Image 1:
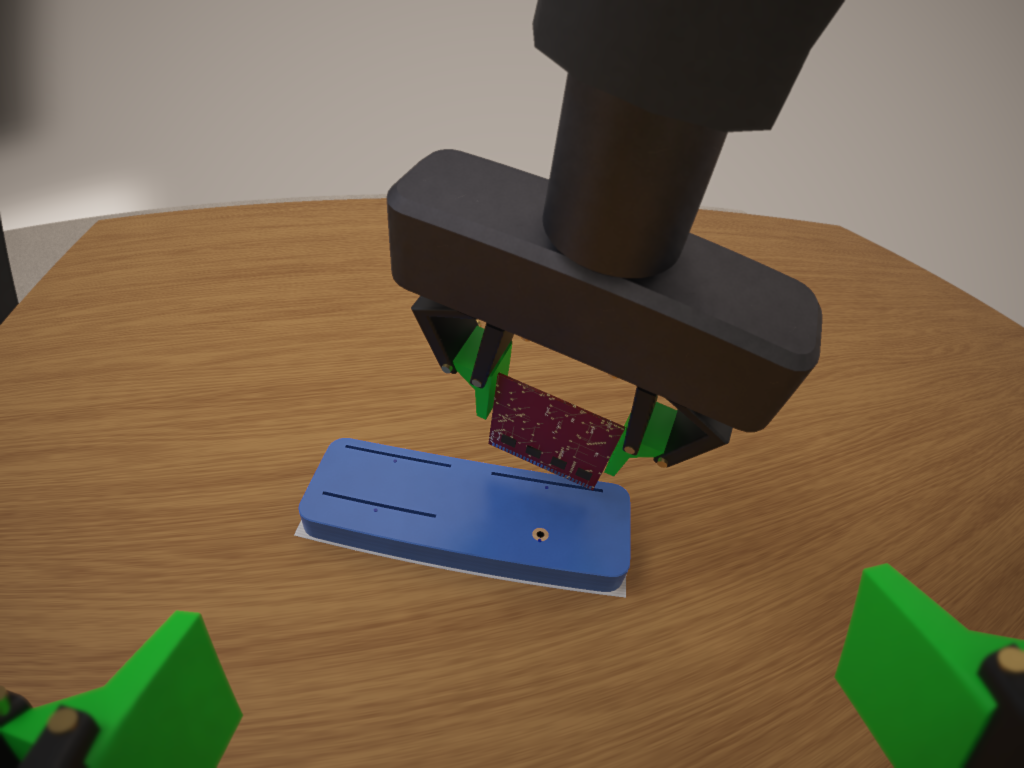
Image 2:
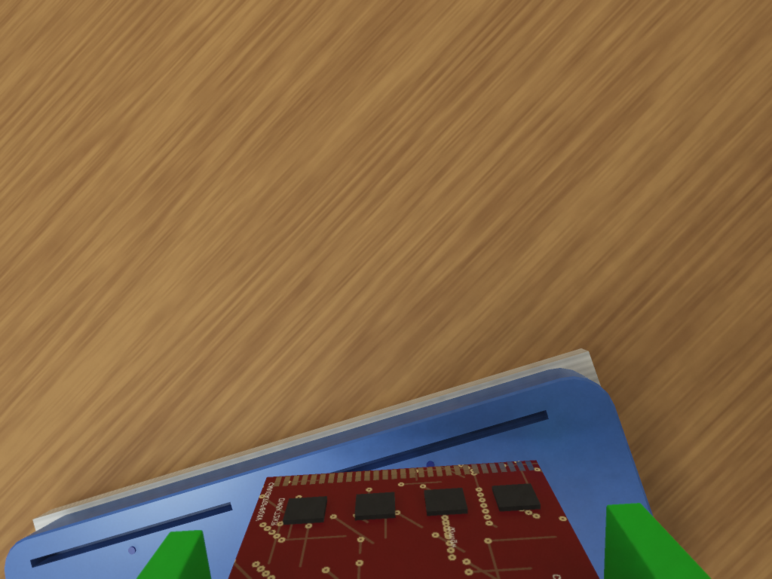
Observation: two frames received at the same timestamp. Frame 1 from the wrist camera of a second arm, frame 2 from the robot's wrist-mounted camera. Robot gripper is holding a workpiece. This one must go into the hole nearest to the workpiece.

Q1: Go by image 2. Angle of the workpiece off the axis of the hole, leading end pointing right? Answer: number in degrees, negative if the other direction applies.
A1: -10
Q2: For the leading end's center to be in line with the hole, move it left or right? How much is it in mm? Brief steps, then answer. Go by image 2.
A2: Leading end at [400, 471], hole at [425, 449]
Gap along the axis ≈ 11.6 mm
Pushed straight in, it lands at [405, 455]
Its miss has a component of 18.3 px left
Scale that way ≈ 4.06 px/mm
Offset = 18.3 / 4.06 = 4.5 mm
So: 4.5 mm right
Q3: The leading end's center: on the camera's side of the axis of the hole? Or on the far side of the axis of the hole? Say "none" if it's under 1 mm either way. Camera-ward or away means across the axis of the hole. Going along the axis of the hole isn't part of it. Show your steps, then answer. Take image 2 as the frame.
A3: Image 2: leading end at [400, 471], hole at [425, 449]
Image 1: leading end at [540, 466], hole at [547, 482]
Let g be the gap along the axis, d the offset away from image 2's camera, and s the offset to the right in image 2
s ≈ -4.5 mm
In image 2 it looks 5.7 mm out along the axis: 0.29 g + 0.96 d + 0.06 s = 5.7
In image 1 it looks 7.7 mm out along the axis: 0.67 g - 0.65 d - 0.35 s = 7.7
Solving: g = 11.7 mm, d = 2.7 mm
So: Far side
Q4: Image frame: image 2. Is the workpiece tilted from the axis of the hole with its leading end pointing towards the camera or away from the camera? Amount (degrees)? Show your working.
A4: If it were straight, the workpiece would be seen about 20° from end-on
It's seen about 33° from end-on
Its back end leans 33 - 20 = 13° away from the camera, so its leading end points towards the camera
So: 13° towards
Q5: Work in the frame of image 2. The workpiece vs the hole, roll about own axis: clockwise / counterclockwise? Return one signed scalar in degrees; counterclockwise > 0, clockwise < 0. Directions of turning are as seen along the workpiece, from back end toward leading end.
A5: -15
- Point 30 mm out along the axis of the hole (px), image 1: [555, 443]
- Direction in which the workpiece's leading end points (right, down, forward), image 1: [-0.09, 0.58, 0.81]
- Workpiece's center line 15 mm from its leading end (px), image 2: [403, 515]
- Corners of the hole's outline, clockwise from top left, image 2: [311, 478], [544, 410], [547, 419], [313, 486]
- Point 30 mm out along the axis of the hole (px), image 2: [417, 497]
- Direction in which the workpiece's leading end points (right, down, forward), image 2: [0.00, -0.23, 0.97]
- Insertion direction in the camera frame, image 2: [0.14, 0.01, 0.99]
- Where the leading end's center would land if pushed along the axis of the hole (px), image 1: [537, 480]
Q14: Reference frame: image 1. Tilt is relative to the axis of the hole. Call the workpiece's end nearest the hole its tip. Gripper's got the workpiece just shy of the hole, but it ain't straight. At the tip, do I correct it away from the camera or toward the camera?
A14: Toward
